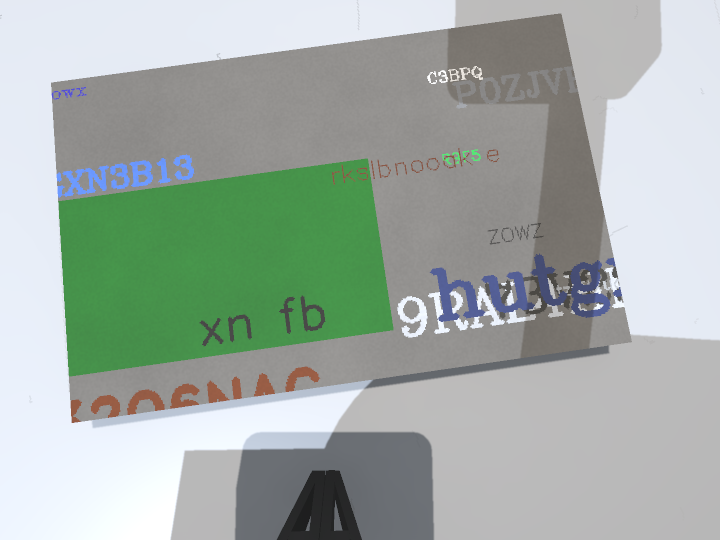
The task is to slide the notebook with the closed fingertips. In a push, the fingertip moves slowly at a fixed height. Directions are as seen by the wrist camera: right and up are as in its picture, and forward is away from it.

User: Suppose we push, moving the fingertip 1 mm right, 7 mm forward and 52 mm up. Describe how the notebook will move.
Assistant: It slides along with almost no turn.
